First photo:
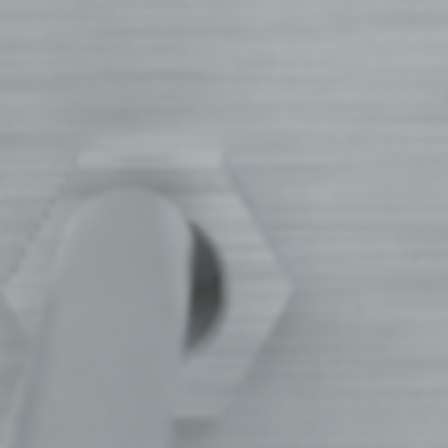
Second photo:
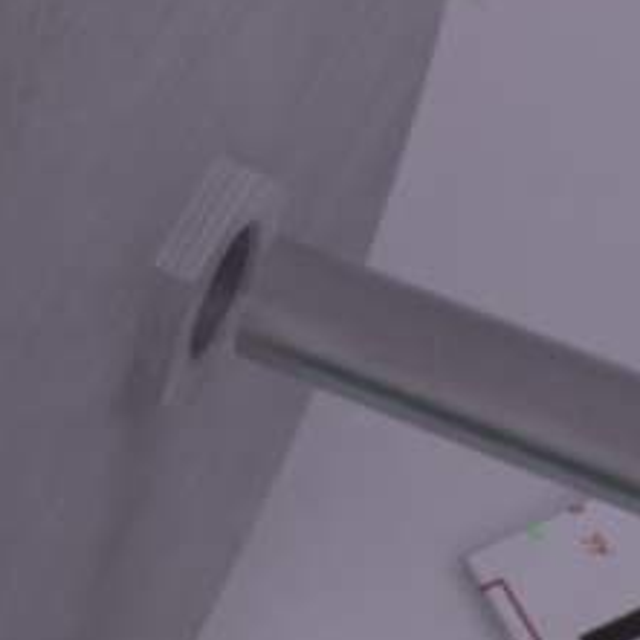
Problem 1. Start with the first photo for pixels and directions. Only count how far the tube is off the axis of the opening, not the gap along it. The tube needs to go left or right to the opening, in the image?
Right
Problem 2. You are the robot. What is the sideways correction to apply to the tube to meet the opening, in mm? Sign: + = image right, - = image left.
+3 mm
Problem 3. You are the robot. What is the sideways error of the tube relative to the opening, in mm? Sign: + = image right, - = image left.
-3 mm
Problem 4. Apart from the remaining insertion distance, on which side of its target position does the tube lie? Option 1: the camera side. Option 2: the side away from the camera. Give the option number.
1
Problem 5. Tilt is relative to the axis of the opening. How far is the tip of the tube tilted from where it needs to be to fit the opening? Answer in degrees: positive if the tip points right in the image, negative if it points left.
-2°
